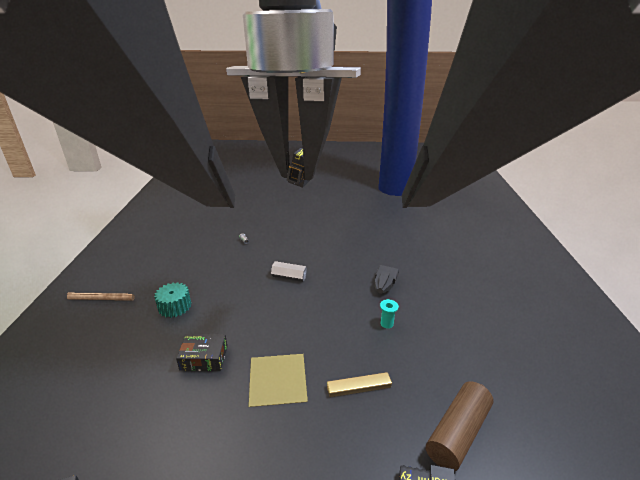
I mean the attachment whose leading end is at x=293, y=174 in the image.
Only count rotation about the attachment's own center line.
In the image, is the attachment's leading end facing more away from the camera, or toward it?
Toward

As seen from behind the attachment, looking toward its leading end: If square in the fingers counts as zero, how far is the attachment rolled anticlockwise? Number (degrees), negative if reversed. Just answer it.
15

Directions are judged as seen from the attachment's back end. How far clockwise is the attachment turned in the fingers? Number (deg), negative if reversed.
-15
